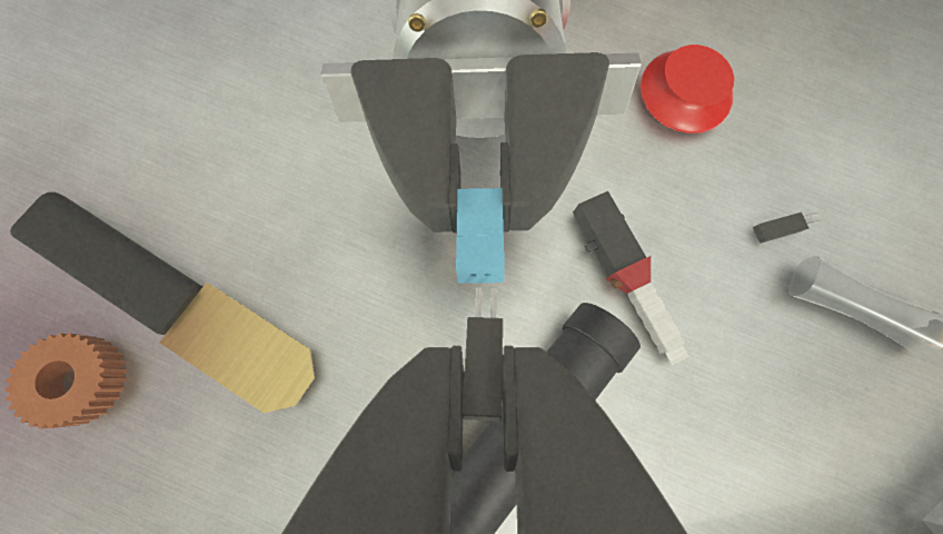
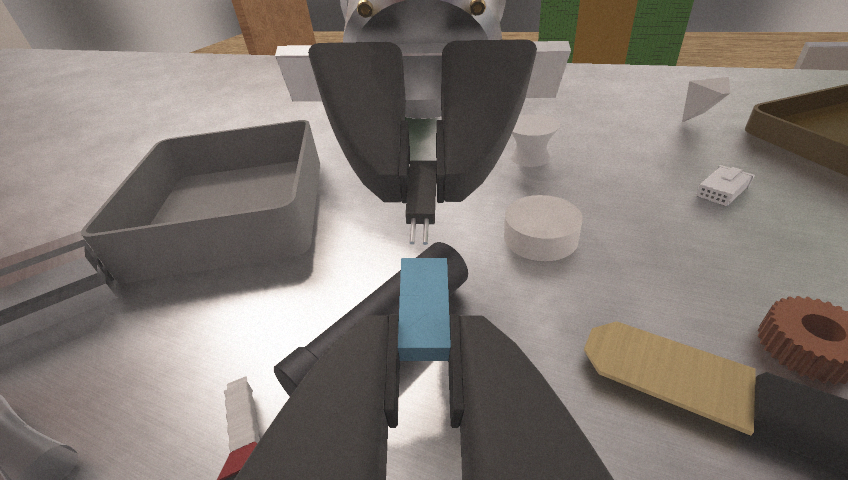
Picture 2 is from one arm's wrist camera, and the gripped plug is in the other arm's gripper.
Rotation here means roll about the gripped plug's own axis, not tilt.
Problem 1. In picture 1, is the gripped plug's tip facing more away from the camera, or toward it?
away
